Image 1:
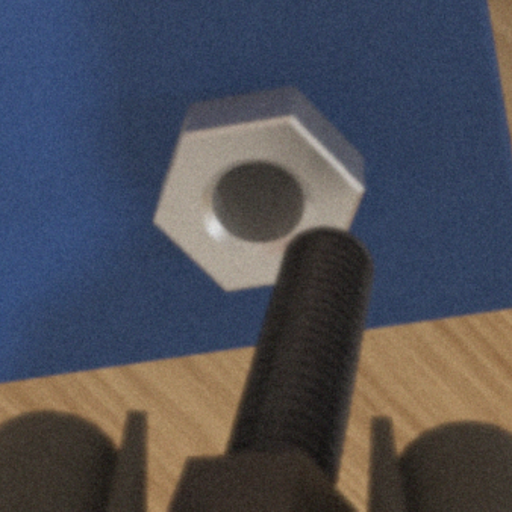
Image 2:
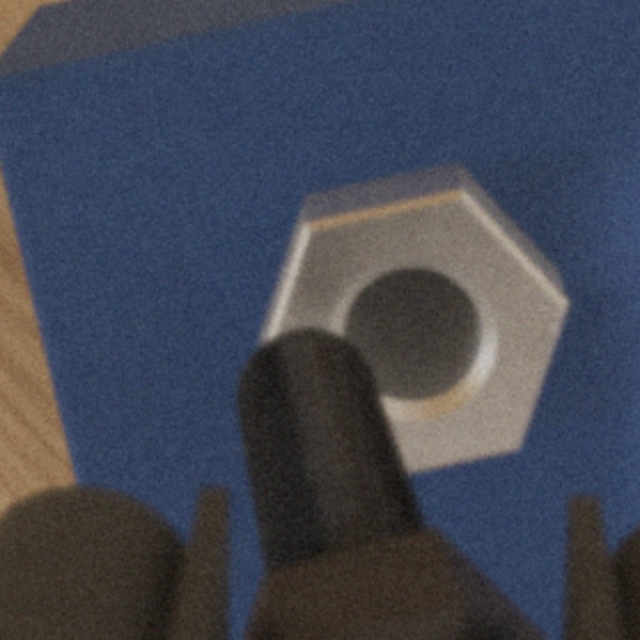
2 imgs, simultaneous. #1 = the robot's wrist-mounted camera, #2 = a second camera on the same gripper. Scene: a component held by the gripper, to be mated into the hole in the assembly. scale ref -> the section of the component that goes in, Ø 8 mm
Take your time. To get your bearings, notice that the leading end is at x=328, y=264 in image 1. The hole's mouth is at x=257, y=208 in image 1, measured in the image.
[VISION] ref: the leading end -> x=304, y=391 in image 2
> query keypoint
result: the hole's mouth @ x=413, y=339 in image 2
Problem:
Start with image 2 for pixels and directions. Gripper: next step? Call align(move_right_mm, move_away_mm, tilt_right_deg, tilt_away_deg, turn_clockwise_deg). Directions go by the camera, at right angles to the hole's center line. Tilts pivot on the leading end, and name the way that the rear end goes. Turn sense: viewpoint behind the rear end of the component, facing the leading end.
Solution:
align(6.4, 0.3, -7, -1, 0)
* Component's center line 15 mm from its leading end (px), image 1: x=301, y=378
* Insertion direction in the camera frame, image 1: [0.05, -0.36, 0.93]
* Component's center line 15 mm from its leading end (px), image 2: x=336, y=515
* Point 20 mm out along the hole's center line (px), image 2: x=426, y=485
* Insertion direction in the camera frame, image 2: [-0.04, -0.10, 0.99]
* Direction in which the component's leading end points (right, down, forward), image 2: [-0.16, -0.12, 0.98]
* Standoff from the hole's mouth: 0.8 cm
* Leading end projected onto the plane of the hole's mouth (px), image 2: x=307, y=338
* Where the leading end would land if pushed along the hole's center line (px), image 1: x=329, y=211
